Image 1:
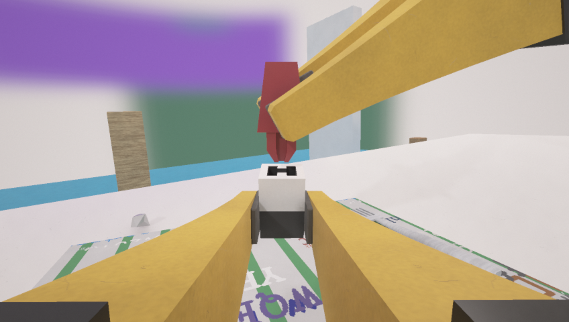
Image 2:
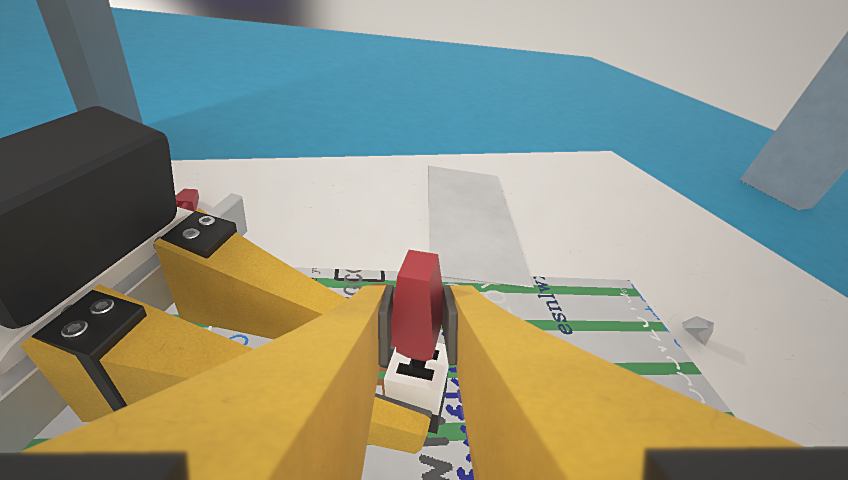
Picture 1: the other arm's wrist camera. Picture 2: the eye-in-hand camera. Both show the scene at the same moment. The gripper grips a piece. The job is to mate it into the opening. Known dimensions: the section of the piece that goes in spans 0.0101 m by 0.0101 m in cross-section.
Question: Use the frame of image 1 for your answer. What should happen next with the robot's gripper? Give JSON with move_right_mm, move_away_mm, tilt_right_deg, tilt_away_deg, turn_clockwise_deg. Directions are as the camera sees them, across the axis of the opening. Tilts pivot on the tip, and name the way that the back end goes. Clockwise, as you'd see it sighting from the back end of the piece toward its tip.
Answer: {"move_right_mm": 0.2, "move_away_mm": 0.0, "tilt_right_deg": 0, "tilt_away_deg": 0, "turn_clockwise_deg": 0}
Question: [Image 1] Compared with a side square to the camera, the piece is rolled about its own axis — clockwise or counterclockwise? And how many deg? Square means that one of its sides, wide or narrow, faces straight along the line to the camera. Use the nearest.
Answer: 0 degrees
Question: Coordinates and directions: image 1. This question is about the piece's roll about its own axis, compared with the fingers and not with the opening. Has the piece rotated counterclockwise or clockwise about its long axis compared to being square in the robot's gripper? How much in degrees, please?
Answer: 14 degrees clockwise
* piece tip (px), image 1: (281, 160)
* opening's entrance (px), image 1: (281, 170)
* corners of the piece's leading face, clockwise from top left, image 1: (274, 158), (288, 158), (288, 162), (274, 162)
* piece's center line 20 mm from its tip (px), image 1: (281, 104)
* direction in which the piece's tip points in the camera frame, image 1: [0.00, 0.95, 0.31]
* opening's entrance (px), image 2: (418, 361)
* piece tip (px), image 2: (418, 352)
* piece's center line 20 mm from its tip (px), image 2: (418, 304)
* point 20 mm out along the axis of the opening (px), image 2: (418, 315)
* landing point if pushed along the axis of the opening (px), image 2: (418, 360)
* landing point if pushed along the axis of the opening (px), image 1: (281, 170)
